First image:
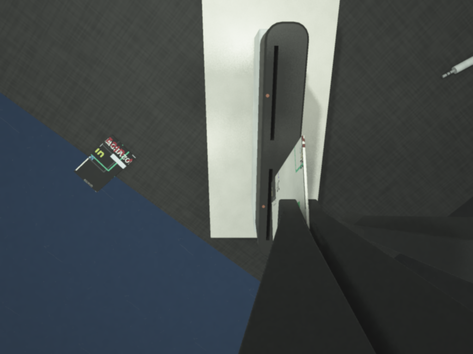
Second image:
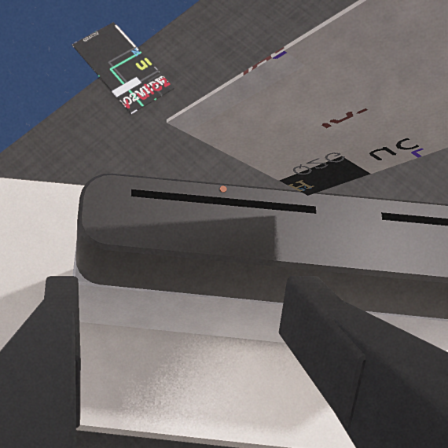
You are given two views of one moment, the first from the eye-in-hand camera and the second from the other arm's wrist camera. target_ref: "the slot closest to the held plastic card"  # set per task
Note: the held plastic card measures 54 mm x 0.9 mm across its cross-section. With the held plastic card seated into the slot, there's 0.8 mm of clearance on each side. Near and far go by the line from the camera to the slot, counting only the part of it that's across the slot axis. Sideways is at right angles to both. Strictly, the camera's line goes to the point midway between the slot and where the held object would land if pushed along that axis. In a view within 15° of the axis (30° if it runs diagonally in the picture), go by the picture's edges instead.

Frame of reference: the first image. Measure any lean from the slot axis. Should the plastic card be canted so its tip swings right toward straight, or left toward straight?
Right

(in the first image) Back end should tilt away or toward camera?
away

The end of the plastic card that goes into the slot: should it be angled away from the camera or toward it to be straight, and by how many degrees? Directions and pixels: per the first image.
Toward the camera, 32.2°

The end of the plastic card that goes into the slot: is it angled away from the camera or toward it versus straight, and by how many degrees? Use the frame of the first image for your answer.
Away from the camera, 32.2°

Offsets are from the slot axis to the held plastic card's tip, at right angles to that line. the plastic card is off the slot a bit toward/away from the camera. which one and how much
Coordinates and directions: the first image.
away, 1.2 mm

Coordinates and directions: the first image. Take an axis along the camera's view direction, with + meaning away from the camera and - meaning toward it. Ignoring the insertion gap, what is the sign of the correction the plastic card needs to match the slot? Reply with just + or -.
-
